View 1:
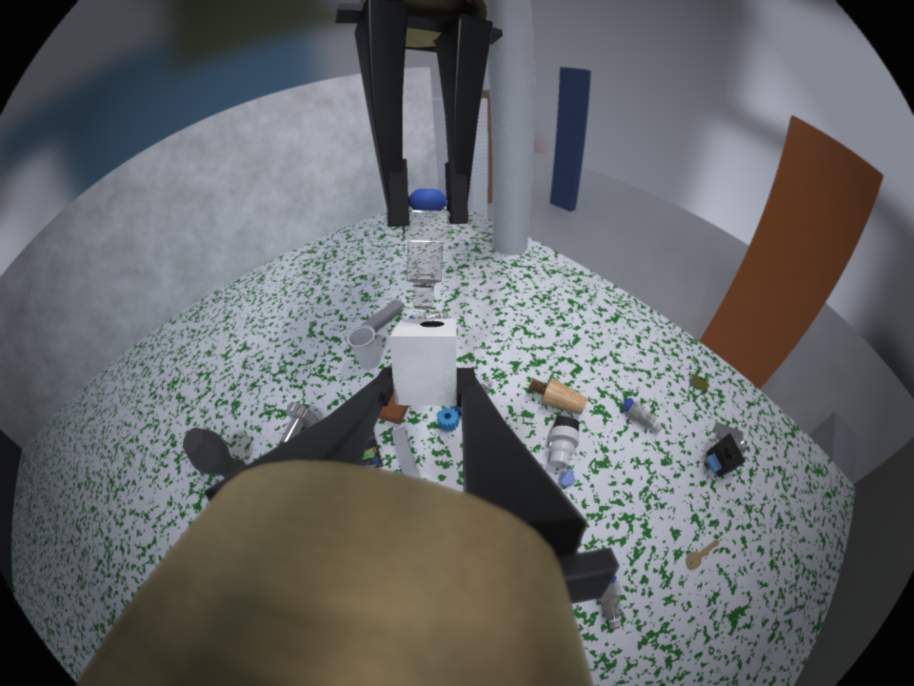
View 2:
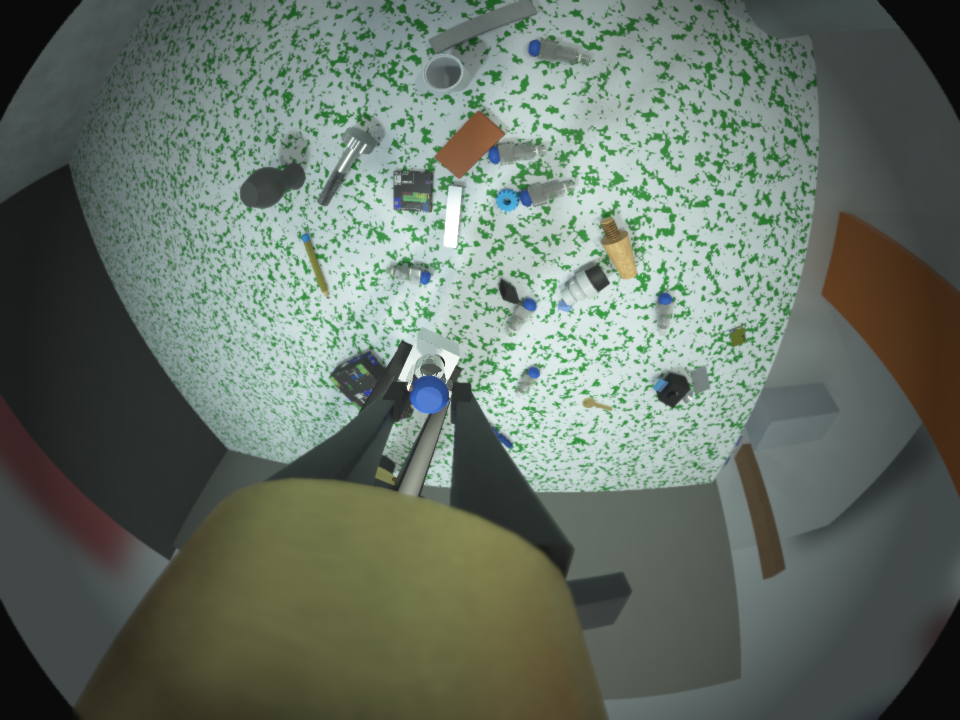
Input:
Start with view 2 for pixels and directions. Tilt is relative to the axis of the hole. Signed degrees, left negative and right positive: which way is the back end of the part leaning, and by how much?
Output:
+3.3°
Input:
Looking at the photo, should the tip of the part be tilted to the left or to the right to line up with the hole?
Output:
To the right.
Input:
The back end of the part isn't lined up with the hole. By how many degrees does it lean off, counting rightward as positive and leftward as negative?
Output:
+3.3°
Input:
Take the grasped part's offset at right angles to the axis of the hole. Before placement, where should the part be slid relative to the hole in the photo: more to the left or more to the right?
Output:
It should be slid more to the right.
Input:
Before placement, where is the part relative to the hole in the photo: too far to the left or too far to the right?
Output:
It's too far to the left.
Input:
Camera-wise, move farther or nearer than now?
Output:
Farther
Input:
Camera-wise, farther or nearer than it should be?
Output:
Nearer
